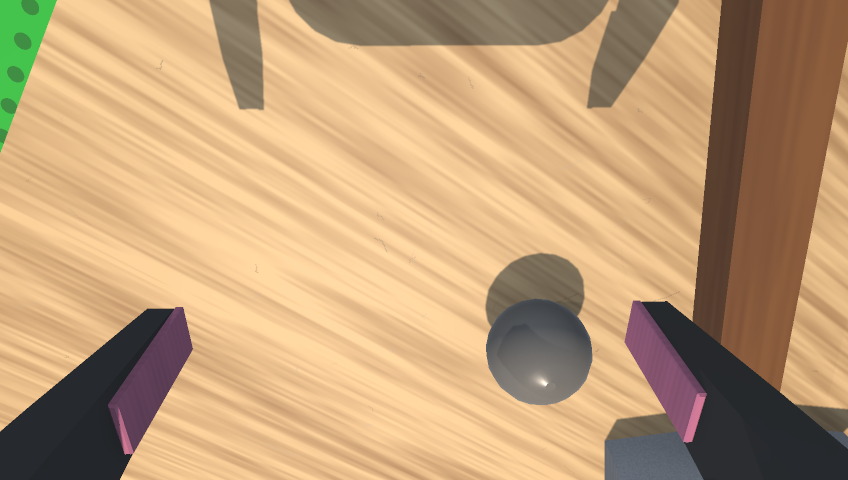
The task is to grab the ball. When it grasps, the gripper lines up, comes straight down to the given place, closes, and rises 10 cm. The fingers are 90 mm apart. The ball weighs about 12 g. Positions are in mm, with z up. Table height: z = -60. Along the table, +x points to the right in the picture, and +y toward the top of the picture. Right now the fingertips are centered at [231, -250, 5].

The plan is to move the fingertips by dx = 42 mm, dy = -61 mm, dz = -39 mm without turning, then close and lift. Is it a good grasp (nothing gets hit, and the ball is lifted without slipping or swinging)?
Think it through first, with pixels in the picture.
Open fingertips: [402, 410] and [680, 405]
Their height above the table: 26 mm
Way in: clear.
The fingers overlap it by 4 mm from their tips.
They meet a corner or a slope.
That's too steep for friction to hold.
Answer: No.
